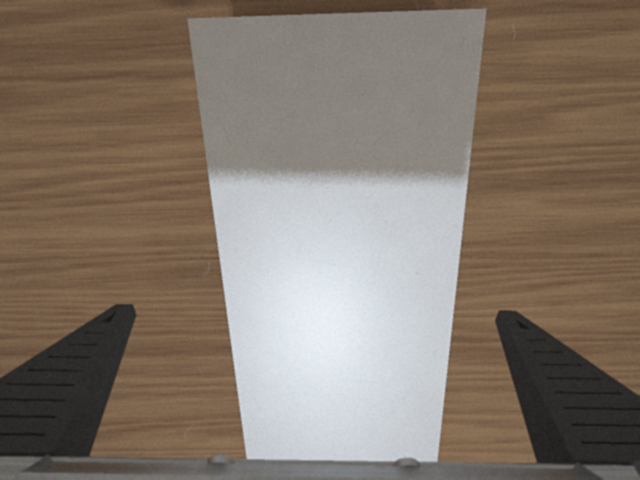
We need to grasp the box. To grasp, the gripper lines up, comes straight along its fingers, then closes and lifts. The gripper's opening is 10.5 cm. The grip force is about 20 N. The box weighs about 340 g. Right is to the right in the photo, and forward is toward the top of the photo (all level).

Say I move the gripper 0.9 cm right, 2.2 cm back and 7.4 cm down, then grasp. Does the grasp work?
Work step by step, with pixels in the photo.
Open fingertips: (222, 260) and (451, 263)
Their height above the table: 4.4 cm
Way in: clear.
The fingers overlap it by 3.7 cm from their tips.
Width at the pads: 8.8 cm
Once gripped, the pads press on it head-on.
Weight: about 340 g
Center of mass: (336, 253)
The pads can hold that.
Answer: Yes.
